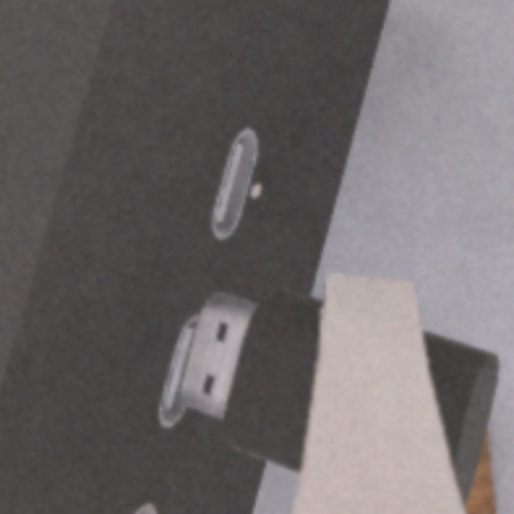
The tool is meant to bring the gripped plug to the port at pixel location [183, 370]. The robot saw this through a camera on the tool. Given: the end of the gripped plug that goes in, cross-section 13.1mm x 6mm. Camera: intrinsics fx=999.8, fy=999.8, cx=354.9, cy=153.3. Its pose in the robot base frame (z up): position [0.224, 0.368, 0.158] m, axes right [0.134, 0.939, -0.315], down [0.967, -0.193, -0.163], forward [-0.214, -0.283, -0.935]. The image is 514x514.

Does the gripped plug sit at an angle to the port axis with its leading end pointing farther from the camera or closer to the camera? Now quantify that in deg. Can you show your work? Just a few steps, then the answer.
If it were straight, the gripped plug would be seen about 65° from end-on
It's seen about 63° from end-on
Its rear end leans 65 - 63 = 2° closer to the camera, so its leading end points farther from the camera
Final answer: Farther, 2 degrees
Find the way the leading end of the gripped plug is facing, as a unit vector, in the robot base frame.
[-0.41, -0.91, -0.03]
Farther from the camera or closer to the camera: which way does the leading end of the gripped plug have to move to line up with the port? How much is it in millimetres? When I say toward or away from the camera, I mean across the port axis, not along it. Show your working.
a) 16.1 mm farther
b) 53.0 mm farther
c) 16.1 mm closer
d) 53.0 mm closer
Leading end at (203, 348), port at (183, 370)
Gap along the axis ≈ 9.2 mm
Pushed straight in, it lands at (134, 325)
Its miss has a component of 62.0 px closer to the camera
Scale that way ≈ 3.85 px/mm
Offset = 62.0 / 3.85 = 16.1 mm
Final answer: a
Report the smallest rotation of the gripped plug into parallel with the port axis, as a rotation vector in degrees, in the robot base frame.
[-2, 1, 0]
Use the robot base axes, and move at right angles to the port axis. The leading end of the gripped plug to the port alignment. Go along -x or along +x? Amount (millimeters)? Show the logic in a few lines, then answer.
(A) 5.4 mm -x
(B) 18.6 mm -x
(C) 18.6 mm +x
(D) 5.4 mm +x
Move down in the image ≈ 3.1 mm, along [0.90, -0.40, 0.17]
Move farther from the camera ≈ 16.1 mm, along [0.16, -0.07, -0.99]
x: 3.1 × 0.9 + 16.1 × 0.16 = 5.4 mm
Final answer: D
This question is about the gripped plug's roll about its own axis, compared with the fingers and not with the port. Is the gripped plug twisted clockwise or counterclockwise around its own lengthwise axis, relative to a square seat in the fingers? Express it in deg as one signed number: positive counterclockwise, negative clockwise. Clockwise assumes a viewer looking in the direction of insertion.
-20
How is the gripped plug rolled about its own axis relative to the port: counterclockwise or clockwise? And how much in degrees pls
Counterclockwise, 2 degrees
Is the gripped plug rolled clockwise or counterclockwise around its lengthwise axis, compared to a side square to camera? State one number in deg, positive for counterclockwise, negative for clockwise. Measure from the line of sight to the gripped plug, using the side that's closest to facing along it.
11
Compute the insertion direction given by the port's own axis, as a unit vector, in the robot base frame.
[-0.40, -0.91, 0.00]
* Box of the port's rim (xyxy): [162, 319, 204, 421]
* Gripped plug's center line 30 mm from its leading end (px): (455, 433)
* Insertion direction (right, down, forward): [-0.91, -0.21, 0.35]
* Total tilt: 2 degrees
